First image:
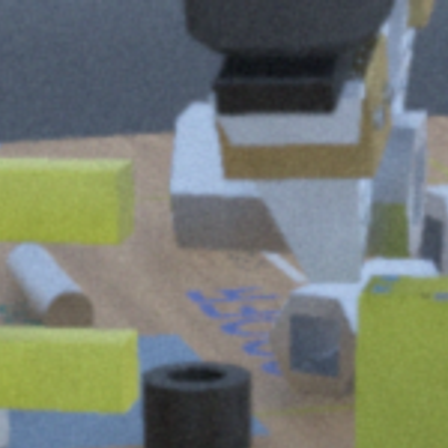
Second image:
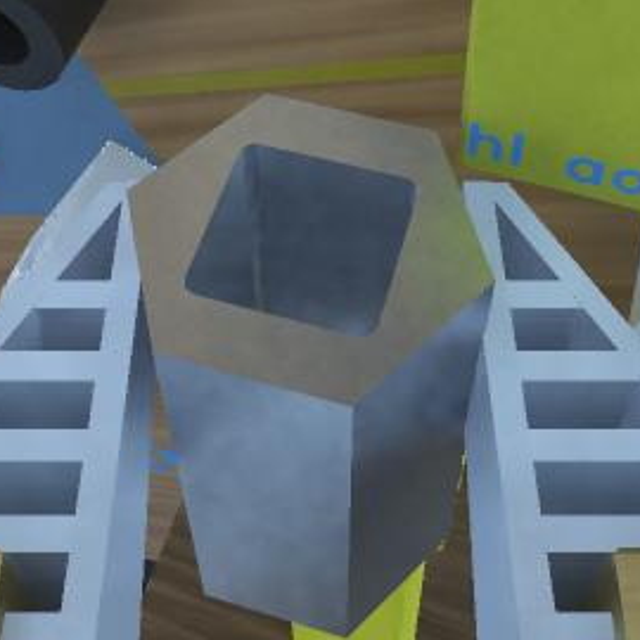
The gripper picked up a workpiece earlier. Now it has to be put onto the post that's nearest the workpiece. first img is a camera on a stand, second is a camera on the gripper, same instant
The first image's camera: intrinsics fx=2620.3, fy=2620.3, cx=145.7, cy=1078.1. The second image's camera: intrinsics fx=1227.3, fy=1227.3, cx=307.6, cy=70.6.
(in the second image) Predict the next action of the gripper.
Shift the workpiece 4.7 mm to the right and 2.8 mm further from the camera. Then slide it straight on.
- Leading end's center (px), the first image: [183, 175]
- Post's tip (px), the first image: [125, 202]
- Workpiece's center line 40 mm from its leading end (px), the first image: [404, 185]
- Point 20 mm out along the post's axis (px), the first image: [234, 204]
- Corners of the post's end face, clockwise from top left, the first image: [116, 172], [133, 159], [134, 231], [118, 246]
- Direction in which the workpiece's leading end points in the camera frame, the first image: [-0.97, -0.11, 0.20]
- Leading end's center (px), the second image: [312, 497]
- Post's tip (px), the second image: [361, 508]
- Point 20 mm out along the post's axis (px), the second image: [363, 421]
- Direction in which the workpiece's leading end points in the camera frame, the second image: [0.01, 0.67, 0.74]
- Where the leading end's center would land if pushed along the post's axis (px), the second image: [314, 536]
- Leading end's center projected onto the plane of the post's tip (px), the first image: [129, 174]
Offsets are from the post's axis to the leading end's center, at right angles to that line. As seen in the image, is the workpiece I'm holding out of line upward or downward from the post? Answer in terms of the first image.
upward
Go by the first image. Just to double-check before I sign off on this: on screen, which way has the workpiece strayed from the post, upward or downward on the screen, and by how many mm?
Upward, 4.8 mm
